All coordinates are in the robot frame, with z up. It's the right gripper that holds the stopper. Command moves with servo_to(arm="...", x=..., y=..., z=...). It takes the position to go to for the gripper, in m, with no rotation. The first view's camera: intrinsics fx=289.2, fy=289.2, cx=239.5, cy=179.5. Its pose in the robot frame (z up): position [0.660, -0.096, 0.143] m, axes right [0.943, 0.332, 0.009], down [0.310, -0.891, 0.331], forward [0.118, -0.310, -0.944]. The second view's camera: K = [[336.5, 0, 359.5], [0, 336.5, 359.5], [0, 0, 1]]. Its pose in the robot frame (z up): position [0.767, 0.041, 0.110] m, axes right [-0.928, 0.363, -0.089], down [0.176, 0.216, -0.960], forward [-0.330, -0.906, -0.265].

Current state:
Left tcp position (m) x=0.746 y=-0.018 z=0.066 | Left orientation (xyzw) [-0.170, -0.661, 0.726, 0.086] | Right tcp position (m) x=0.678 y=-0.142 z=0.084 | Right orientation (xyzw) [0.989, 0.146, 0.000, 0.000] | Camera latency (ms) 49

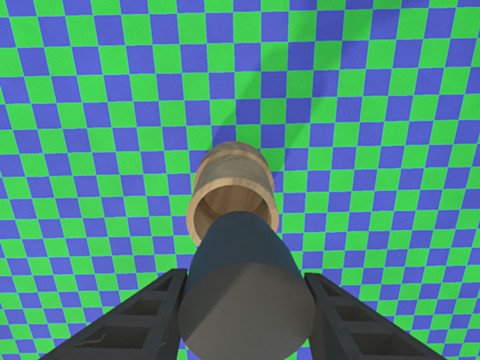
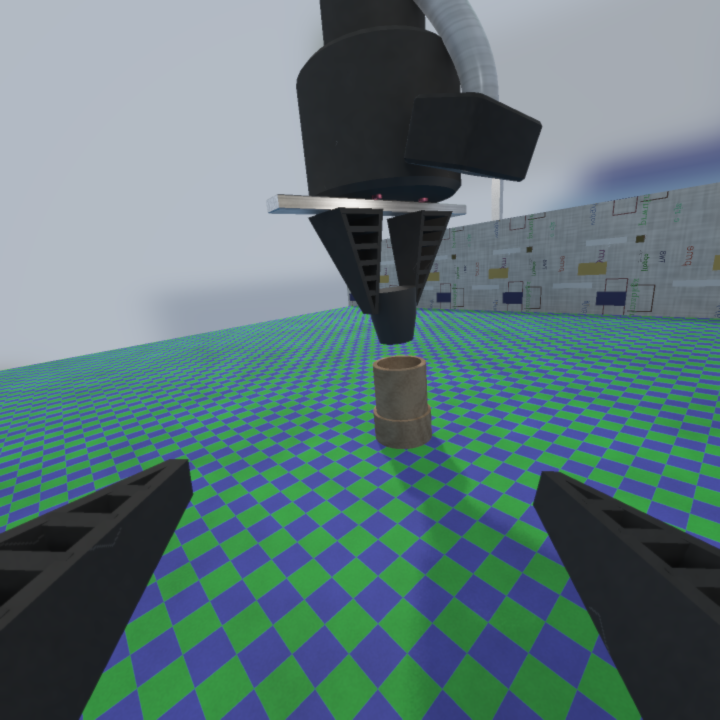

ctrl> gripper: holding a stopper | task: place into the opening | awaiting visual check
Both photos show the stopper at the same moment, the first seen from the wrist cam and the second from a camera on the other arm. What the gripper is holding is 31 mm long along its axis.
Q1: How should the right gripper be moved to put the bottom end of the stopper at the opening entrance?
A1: servo_to(arm="right", x=0.676, y=-0.144, z=0.069)

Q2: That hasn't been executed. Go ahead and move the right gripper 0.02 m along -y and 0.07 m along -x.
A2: servo_to(arm="right", x=0.608, y=-0.162, z=0.084)
